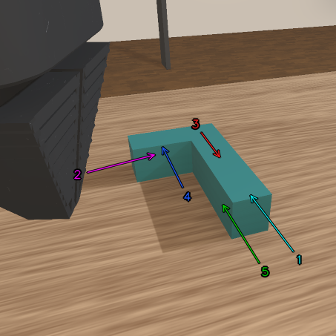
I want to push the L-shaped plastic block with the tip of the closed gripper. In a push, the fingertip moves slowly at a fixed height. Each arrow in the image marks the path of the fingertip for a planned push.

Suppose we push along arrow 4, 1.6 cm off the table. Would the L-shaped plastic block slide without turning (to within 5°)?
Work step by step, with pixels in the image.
The push goes from (182, 187) to (162, 147).
In the image, it goes mostly up.
The center of mass is at (201, 166). Projected to the push's height, it's at (201, 160).
The push's line passes left of the center of mass.
Pushing up, left of the center of mass, turns it clockwise.
Answer: No.
